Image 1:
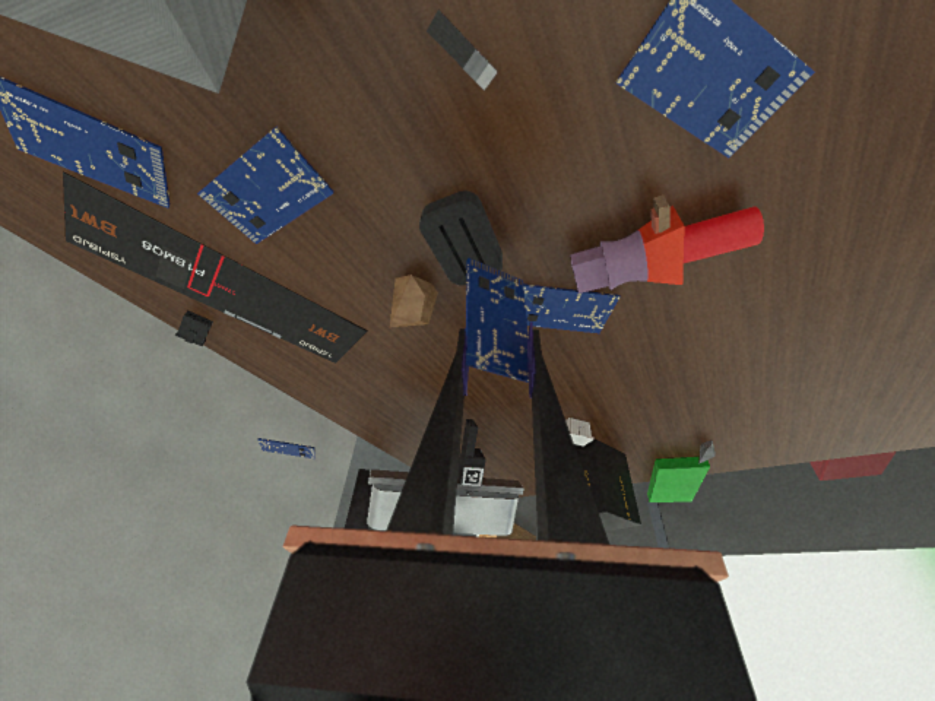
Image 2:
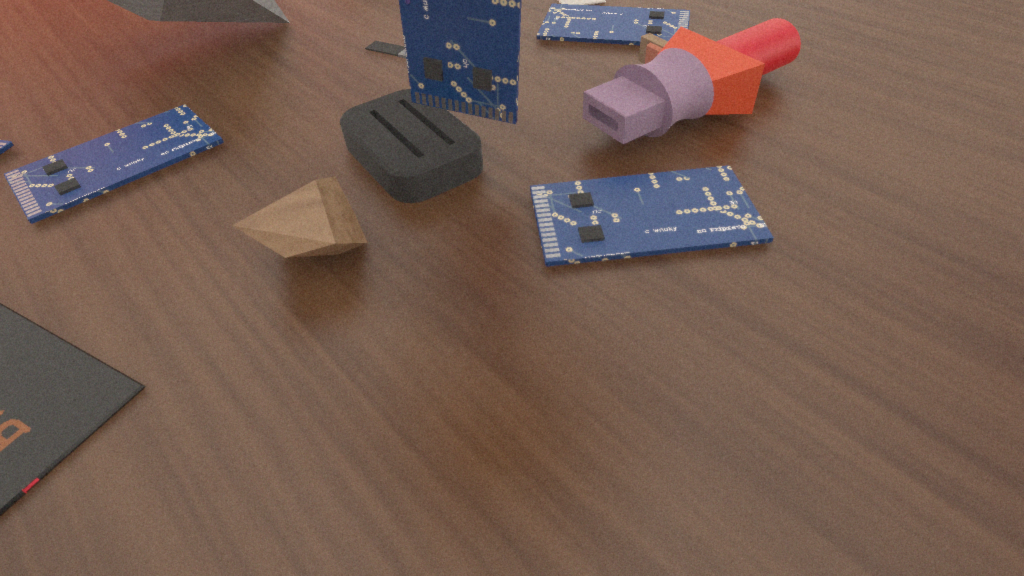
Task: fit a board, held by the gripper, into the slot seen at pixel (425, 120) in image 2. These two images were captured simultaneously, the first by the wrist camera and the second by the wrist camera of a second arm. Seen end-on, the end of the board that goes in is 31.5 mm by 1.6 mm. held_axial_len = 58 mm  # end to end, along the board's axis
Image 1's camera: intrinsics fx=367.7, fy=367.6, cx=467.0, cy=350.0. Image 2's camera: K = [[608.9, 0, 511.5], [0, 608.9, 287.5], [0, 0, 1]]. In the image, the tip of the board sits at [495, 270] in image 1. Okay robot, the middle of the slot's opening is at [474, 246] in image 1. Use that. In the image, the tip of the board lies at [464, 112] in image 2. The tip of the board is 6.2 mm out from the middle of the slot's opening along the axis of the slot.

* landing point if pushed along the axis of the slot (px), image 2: [466, 130]
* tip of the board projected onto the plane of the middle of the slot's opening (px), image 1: [496, 262]
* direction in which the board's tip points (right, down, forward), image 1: [0.01, -0.85, 0.52]
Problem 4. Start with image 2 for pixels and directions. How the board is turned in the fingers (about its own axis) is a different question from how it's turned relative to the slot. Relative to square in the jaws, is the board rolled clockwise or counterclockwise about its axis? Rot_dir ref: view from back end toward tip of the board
clockwise
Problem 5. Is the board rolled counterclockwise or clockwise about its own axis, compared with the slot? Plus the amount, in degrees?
counterclockwise, 38°
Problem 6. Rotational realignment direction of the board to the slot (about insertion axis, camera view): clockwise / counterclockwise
clockwise
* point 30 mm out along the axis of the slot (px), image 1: [470, 287]
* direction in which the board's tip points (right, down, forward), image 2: [-0.02, 0.60, 0.80]
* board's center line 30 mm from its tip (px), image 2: [458, 10]
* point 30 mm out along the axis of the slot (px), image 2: [408, 20]
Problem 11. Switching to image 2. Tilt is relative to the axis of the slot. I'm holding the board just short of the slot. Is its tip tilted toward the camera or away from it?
Away from the camera.
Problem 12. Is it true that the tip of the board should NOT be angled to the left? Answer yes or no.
yes
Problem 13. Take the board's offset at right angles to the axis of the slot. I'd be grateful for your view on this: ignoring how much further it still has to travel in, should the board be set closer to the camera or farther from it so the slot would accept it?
farther
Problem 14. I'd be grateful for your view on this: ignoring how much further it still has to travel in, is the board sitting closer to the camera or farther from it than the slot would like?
closer
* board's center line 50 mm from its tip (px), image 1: [499, 358]
